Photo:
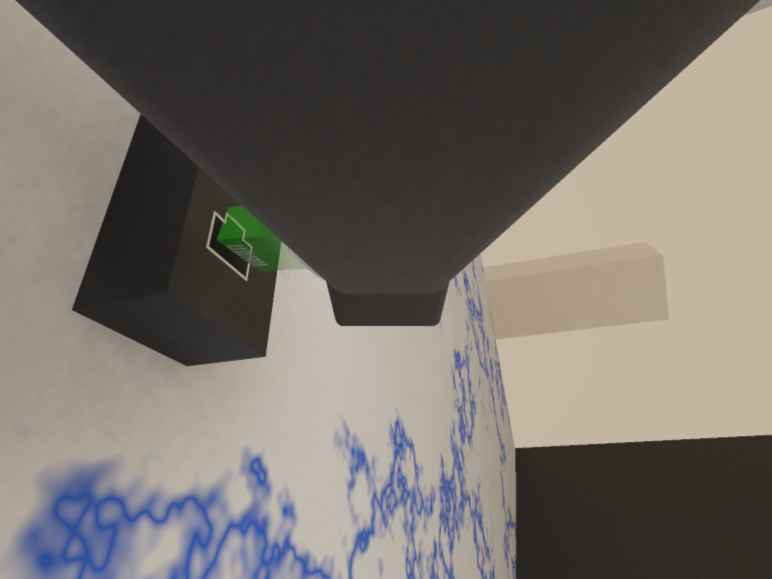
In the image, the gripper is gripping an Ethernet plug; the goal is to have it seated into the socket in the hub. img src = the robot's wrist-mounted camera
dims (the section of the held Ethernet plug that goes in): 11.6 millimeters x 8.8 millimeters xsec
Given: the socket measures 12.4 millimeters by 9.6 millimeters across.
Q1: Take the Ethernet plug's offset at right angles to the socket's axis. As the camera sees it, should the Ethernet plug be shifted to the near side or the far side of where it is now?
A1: the far side
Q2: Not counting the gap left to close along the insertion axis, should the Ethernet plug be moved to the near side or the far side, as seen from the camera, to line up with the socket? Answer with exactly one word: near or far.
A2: far
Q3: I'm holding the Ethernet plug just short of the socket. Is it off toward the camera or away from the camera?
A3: It's off toward the camera.
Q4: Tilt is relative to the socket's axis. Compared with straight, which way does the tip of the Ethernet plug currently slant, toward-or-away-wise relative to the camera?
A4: Away from the camera
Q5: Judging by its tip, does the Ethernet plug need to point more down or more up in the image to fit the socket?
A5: down
